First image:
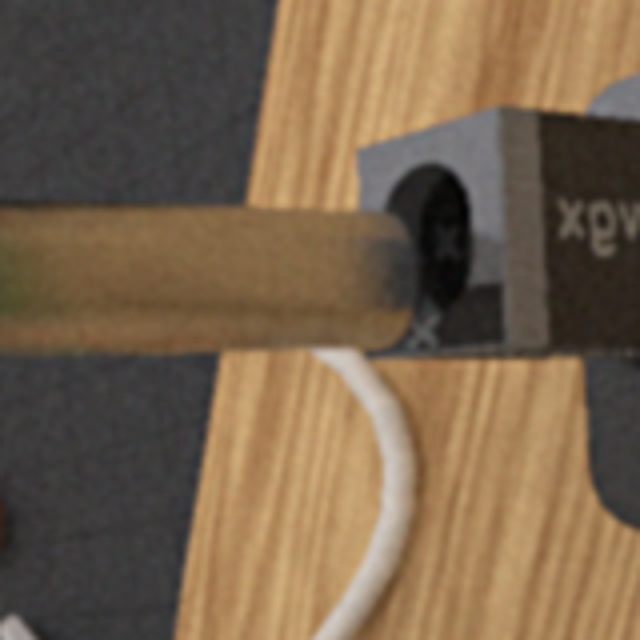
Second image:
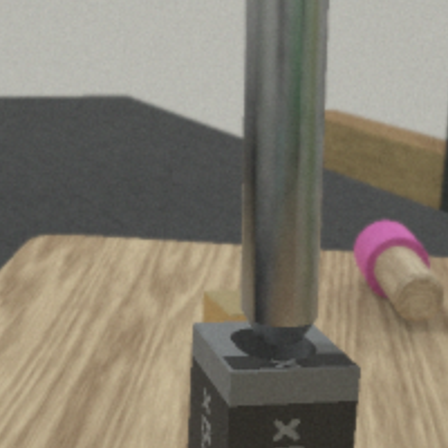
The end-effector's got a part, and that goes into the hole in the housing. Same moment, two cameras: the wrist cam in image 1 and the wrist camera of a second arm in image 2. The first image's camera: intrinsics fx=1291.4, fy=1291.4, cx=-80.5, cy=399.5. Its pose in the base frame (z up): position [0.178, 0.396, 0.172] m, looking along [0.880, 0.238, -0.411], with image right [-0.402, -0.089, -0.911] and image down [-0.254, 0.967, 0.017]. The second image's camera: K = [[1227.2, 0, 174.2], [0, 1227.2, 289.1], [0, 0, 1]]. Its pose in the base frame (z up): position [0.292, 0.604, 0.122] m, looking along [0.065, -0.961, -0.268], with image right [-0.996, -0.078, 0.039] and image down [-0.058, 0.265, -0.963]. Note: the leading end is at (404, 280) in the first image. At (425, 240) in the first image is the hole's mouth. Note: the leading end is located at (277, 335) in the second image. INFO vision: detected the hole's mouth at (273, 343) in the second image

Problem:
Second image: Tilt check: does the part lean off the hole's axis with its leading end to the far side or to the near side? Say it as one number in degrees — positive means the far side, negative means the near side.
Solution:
1

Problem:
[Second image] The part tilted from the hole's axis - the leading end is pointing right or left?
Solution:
right

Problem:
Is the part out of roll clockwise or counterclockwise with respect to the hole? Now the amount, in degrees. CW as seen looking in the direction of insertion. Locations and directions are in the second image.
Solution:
0 deg

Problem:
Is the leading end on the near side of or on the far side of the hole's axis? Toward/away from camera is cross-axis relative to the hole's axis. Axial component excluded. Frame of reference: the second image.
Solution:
near side

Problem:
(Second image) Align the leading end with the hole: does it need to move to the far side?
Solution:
yes
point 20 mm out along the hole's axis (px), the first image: (285, 234)
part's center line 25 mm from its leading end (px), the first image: (218, 279)
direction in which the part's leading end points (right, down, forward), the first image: [0.93, -0.03, 0.37]
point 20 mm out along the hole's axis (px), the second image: (280, 226)
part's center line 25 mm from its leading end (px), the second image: (281, 184)
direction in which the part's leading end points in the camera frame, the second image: [0.00, 0.96, 0.29]
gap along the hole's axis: 2.8 mm
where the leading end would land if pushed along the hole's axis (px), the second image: (276, 351)
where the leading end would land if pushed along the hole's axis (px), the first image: (422, 280)
